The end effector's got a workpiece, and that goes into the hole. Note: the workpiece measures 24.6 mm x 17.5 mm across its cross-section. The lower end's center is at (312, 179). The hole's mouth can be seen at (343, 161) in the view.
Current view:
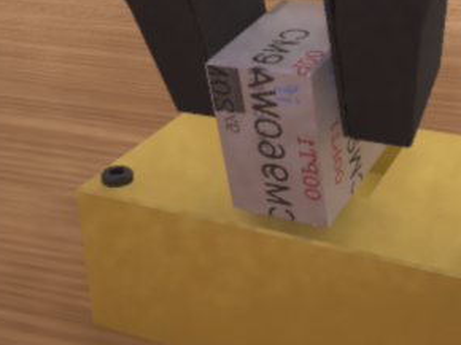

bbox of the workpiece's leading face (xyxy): [238, 138, 381, 228]
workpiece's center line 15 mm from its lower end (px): (302, 103)
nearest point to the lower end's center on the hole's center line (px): (344, 138)
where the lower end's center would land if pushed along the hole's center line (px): (311, 203)
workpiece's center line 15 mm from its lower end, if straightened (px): (314, 98)
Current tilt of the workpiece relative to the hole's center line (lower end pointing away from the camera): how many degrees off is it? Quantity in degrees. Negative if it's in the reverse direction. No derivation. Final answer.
7
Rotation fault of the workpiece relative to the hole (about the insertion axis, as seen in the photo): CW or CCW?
CW
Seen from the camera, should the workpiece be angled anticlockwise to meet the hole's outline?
Yes
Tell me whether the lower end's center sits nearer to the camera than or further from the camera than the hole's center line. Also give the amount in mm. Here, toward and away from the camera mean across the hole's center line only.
18 mm nearer
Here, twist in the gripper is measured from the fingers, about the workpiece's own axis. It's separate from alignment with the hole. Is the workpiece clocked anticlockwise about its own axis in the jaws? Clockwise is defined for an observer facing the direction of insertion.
no
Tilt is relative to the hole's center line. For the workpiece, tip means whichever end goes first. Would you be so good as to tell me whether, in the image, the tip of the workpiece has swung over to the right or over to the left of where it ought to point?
It has swung 7° over to the right.
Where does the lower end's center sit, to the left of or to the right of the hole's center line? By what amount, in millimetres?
6 mm left
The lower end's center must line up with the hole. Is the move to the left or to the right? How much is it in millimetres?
6 mm right
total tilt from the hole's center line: 10°
